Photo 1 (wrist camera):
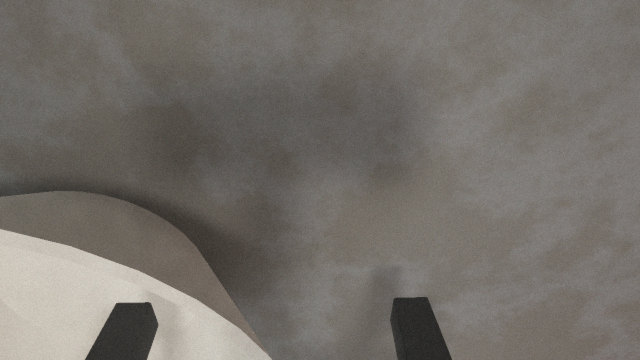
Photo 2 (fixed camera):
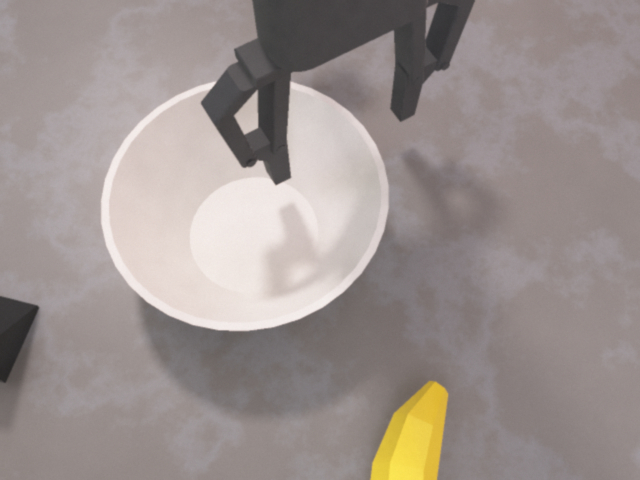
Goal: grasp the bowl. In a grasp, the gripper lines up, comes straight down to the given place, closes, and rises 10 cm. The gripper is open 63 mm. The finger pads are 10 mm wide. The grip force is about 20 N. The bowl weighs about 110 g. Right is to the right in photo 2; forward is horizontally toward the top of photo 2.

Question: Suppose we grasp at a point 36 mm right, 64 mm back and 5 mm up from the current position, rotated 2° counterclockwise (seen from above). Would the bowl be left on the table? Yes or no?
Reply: Yes
